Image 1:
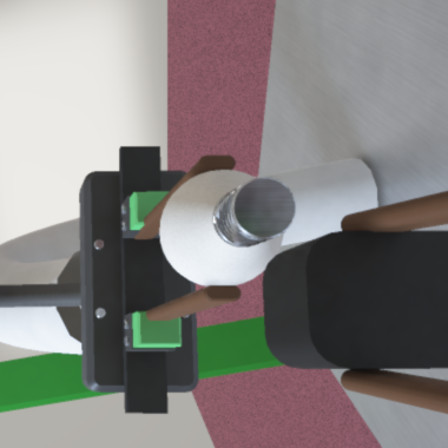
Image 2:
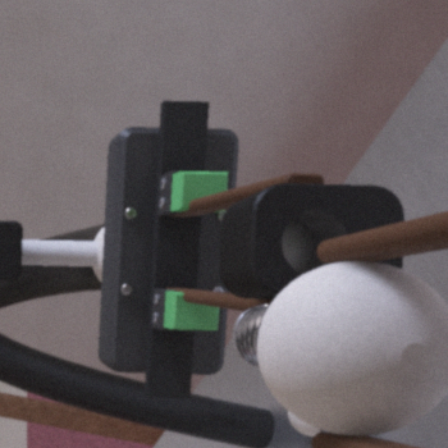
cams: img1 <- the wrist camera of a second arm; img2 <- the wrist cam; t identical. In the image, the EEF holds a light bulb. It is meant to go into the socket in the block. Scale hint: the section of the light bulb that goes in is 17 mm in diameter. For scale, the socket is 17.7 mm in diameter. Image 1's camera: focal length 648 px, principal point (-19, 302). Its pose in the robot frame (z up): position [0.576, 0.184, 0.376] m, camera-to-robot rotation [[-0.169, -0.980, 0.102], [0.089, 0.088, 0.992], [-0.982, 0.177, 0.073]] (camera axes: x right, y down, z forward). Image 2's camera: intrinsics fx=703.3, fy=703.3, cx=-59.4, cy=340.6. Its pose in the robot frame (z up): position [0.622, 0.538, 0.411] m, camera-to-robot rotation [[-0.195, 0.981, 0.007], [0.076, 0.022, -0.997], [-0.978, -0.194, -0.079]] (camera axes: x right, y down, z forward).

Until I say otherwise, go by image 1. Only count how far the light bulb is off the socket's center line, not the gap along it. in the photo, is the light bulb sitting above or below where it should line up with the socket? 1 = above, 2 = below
1

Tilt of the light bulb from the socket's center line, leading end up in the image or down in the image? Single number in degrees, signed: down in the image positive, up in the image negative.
2.5

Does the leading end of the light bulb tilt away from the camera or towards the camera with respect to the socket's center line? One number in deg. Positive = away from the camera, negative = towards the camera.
-5.2

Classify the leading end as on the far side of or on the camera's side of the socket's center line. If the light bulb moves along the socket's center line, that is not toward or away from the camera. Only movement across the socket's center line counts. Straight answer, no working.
Camera's side

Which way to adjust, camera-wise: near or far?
Far.
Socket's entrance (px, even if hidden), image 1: (328, 304)
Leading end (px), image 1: (264, 207)
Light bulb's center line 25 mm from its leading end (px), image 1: (233, 222)
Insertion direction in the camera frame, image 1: [0.00, -0.10, -0.99]
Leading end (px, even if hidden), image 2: (260, 335)
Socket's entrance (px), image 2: (314, 243)
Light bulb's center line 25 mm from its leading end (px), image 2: (315, 343)
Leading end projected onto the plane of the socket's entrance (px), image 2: (258, 335)
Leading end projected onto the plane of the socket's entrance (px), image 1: (266, 206)

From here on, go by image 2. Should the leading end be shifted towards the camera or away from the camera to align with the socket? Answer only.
Away
